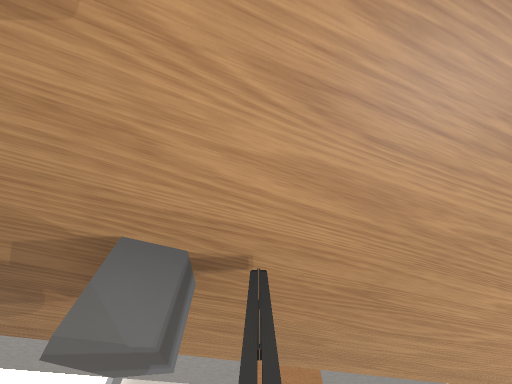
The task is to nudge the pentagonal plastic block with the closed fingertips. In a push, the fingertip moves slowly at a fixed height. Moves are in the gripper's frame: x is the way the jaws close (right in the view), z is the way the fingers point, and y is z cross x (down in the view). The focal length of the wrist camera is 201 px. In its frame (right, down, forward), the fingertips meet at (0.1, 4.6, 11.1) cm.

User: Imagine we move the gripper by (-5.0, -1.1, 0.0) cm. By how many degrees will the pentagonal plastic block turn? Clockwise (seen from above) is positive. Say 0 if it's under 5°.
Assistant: -18

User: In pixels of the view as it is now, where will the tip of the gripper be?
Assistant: (163, 264)

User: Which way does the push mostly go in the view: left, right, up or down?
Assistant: left

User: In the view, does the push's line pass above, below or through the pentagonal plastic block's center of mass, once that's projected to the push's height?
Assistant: Above it

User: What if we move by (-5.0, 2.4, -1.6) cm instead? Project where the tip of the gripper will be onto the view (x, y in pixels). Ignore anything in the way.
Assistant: (170, 327)

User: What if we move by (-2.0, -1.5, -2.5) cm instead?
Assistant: (209, 310)

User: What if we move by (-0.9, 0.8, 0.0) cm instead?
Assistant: (242, 283)

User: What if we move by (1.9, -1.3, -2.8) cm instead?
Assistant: (305, 322)
